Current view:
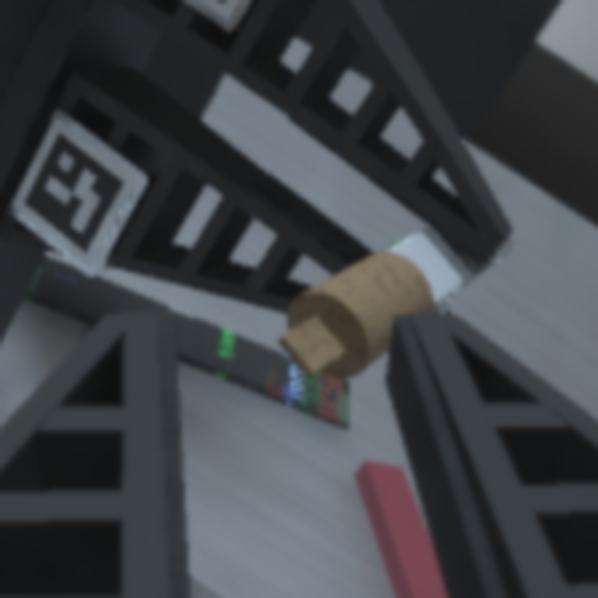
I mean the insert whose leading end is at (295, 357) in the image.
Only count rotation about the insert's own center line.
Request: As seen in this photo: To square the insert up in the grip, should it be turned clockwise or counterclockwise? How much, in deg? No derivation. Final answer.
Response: counterclockwise, 12°
